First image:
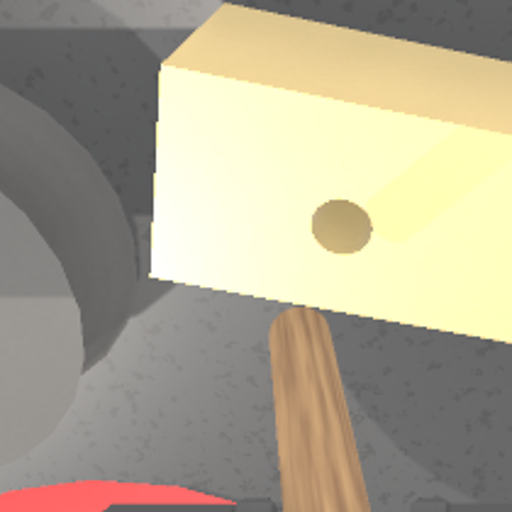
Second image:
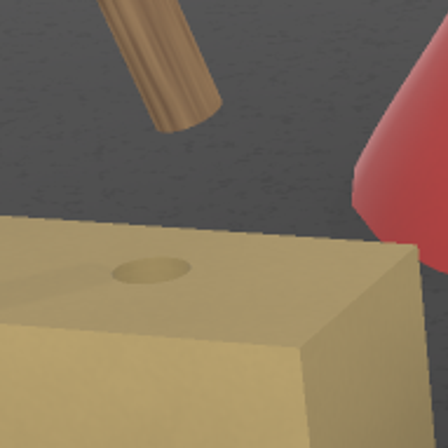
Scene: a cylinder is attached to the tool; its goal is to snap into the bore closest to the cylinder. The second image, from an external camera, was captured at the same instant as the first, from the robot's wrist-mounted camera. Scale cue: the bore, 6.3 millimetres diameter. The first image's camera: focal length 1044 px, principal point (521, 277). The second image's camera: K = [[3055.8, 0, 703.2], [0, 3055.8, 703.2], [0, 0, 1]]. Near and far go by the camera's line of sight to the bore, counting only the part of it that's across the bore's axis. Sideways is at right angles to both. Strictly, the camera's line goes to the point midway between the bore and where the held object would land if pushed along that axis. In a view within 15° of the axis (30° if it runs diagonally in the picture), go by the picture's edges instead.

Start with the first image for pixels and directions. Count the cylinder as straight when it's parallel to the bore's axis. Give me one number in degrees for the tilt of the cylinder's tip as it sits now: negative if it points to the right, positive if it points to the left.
+10°
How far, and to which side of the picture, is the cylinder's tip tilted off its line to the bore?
10° to the left
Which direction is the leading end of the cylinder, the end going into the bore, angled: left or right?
left
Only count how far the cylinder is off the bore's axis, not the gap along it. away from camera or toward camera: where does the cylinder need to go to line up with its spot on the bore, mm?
toward camera, 7 mm
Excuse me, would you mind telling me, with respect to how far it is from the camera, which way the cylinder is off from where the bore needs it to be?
Too far from the camera
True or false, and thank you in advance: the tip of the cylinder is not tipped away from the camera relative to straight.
False
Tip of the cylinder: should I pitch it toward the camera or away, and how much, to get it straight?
Toward, 14°
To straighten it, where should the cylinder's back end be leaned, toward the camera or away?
It should be leaned away from the camera.
